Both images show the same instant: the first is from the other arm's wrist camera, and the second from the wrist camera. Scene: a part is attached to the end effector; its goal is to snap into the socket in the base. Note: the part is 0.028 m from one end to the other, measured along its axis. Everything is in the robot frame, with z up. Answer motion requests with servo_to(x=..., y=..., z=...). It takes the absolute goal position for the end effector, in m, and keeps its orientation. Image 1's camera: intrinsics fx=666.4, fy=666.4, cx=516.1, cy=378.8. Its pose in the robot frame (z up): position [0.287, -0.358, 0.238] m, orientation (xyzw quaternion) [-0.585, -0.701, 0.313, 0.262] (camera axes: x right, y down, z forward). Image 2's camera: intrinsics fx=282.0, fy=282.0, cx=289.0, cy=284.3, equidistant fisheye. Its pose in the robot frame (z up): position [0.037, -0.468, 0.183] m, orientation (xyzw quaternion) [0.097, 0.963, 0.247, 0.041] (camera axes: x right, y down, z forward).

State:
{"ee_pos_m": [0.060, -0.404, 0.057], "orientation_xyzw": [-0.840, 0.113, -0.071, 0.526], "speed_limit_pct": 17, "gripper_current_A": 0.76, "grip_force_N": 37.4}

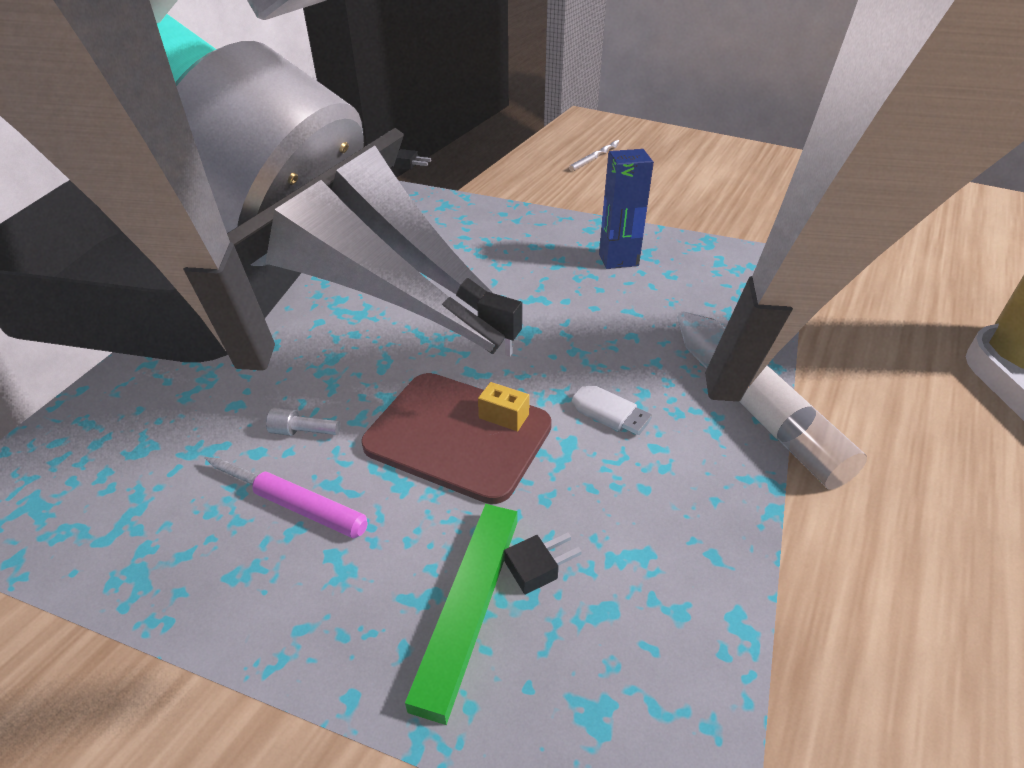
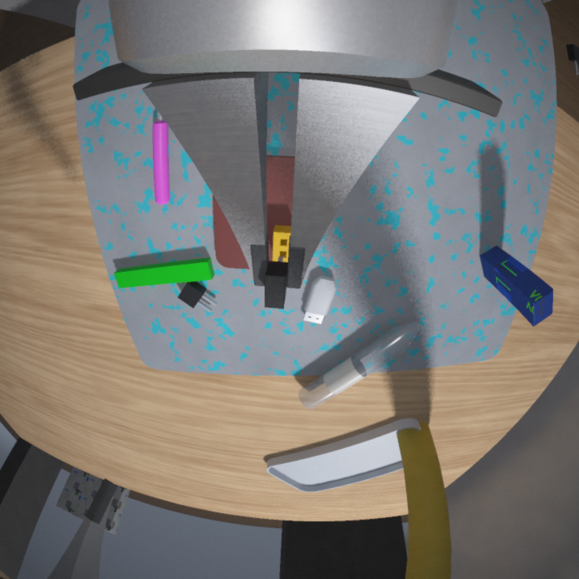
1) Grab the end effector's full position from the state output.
[0.060, -0.404, 0.057]
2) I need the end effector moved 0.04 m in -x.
servo_to(x=0.020, y=-0.404, z=0.057)
